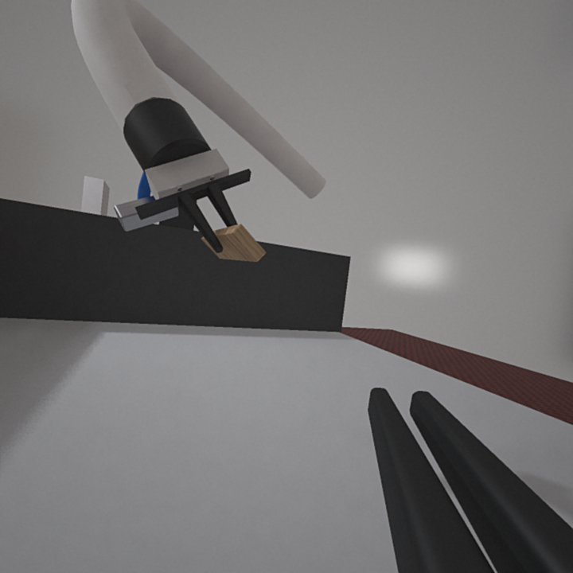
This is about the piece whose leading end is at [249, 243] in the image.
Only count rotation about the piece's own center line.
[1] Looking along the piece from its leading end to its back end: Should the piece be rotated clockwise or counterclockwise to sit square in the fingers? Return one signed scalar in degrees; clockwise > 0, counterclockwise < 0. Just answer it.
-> +20
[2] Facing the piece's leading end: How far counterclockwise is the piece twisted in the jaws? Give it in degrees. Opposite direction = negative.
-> +20
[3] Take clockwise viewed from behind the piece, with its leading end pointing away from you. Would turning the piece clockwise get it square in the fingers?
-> No
